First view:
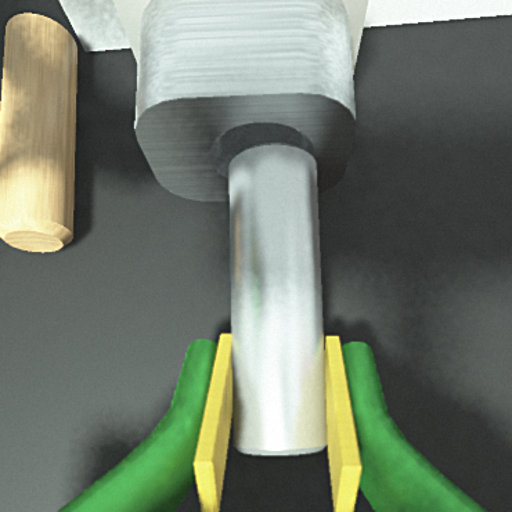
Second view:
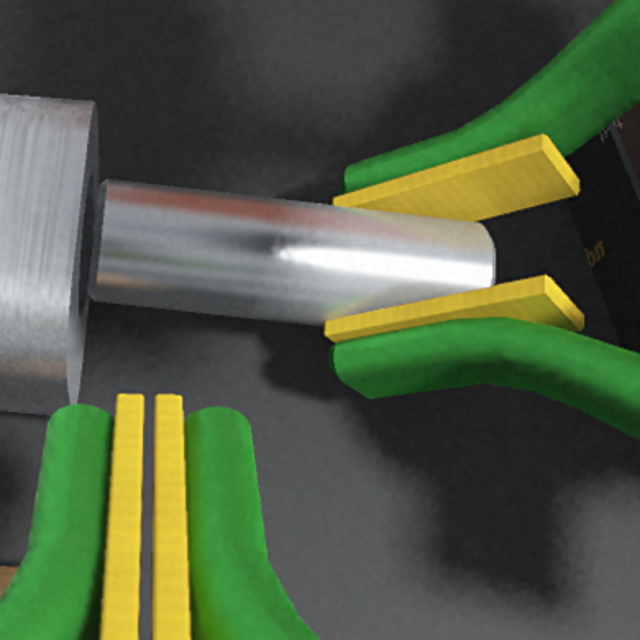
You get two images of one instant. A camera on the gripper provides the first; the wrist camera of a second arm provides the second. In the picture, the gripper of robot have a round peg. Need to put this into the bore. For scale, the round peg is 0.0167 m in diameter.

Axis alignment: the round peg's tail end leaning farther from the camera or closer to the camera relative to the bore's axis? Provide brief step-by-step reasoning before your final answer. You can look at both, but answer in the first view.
If it were straight, the round peg would be seen about 57° from end-on
It's seen about 62° from end-on
Its tail end leans 62 - 57 = 5° farther from the camera, so its tip points closer to the camera
So: Farther
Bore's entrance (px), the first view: (262, 157)
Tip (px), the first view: (272, 164)
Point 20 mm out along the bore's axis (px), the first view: (264, 256)
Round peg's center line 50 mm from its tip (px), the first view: (280, 428)
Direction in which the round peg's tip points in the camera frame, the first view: [-0.02, -0.99, 0.13]
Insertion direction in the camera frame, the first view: [-0.02, -0.98, 0.20]
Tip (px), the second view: (93, 239)
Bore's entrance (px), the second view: (86, 247)
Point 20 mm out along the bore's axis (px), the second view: (233, 259)
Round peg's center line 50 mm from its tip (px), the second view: (446, 280)
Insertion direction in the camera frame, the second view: [-1.00, -0.09, 0.03]
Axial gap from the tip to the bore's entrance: 0.7 mm
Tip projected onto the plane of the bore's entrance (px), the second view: (88, 239)
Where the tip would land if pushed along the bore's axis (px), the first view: (272, 160)

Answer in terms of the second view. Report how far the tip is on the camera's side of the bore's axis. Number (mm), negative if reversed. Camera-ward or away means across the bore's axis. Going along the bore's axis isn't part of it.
-1.9

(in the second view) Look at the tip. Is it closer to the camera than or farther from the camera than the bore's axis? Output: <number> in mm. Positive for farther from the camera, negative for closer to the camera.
1.9

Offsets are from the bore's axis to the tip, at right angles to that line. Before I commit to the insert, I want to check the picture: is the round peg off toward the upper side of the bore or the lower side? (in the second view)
It's off toward the upper side in the picture.

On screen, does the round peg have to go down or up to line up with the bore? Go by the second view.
Down
